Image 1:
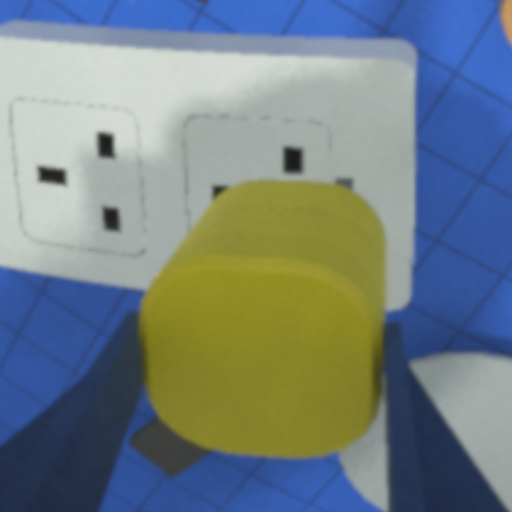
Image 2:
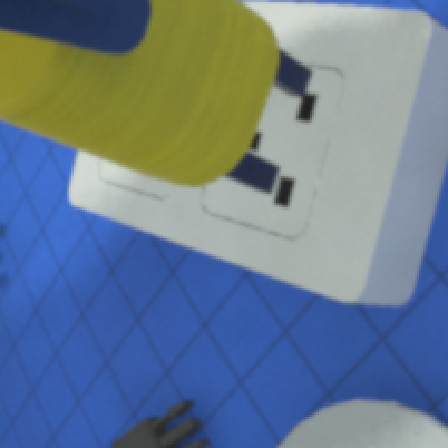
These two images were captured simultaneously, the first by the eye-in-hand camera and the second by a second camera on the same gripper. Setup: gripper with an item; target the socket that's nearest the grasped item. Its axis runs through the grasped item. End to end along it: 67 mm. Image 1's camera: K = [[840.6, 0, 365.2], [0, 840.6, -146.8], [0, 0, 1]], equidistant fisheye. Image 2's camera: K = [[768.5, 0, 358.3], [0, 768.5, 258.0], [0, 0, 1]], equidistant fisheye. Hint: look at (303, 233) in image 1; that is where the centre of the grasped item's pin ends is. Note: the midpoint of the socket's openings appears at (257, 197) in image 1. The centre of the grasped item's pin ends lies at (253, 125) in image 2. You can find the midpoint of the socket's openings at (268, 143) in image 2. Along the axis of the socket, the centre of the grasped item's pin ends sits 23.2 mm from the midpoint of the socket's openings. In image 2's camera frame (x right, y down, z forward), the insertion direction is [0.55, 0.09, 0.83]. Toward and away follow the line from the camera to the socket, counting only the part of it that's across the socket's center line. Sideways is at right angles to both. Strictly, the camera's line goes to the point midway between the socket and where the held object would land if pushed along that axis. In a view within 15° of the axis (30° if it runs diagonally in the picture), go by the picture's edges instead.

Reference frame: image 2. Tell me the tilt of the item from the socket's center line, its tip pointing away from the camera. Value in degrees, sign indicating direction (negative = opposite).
2
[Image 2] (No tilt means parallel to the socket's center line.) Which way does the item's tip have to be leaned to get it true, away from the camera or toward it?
Toward
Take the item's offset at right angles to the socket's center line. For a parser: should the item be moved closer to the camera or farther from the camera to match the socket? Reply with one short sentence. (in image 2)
It should be moved farther from the camera.
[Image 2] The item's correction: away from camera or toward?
Away from the camera.
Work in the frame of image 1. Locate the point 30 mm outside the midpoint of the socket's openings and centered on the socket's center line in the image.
(230, 247)
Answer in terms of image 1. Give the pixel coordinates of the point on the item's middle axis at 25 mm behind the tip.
(289, 273)
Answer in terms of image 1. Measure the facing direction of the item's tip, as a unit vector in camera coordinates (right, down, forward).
[0.04, 0.11, 0.99]
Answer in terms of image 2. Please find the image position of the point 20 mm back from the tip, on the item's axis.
(196, 94)
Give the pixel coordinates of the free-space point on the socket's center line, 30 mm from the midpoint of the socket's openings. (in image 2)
(184, 117)
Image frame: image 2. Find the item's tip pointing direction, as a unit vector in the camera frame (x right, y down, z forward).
[0.48, 0.19, 0.86]
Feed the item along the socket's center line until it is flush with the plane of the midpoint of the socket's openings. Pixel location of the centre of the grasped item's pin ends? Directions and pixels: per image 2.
(315, 146)
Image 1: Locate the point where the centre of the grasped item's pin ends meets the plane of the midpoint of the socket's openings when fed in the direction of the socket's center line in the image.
(317, 195)
